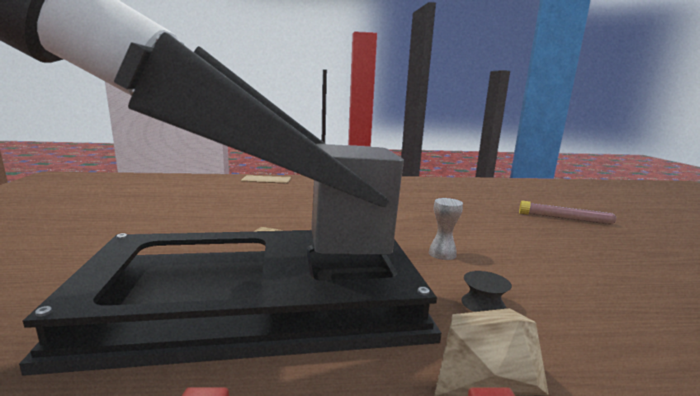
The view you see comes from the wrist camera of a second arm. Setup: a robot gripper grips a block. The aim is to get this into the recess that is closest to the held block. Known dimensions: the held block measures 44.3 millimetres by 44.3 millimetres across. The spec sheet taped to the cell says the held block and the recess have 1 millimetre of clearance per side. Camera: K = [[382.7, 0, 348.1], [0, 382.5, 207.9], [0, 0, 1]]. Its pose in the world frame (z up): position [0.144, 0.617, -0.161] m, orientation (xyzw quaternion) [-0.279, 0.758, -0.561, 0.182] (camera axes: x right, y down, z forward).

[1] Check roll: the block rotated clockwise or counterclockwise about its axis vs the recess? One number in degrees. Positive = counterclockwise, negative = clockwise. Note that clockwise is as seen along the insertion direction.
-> -1

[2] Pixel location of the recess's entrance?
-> [349, 259]

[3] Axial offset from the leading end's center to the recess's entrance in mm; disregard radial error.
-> 13.5 mm

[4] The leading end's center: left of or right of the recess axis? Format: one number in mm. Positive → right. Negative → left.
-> -0.2

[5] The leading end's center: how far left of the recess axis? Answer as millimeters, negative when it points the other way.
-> 0.2

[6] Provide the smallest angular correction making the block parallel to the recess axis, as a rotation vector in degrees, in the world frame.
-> [-2, 1, 0]

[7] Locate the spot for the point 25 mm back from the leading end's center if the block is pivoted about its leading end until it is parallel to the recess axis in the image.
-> [351, 199]

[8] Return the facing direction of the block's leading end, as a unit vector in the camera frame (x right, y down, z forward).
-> [-0.08, 0.95, 0.29]

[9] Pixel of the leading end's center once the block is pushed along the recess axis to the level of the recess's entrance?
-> [348, 259]

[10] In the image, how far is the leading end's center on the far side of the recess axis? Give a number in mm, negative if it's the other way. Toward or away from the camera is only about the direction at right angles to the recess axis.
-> 0.0

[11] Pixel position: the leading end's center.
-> [349, 239]

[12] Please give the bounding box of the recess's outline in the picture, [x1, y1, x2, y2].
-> [308, 243, 395, 279]

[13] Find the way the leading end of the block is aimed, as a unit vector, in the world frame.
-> [0.02, 0.03, -1.00]

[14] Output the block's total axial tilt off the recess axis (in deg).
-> 2
